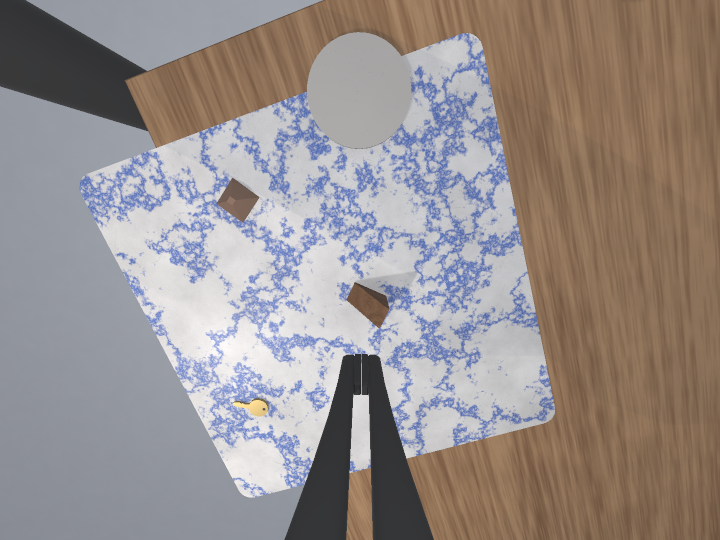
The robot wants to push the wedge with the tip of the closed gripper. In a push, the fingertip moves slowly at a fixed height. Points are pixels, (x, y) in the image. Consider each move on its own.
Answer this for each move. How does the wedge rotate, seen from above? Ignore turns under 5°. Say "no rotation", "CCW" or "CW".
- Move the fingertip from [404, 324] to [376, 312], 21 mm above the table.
CW
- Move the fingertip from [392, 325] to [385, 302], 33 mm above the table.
CCW
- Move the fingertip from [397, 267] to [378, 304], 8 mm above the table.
CW
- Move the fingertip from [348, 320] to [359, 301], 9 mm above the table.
CW
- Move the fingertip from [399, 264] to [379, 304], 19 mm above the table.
CW
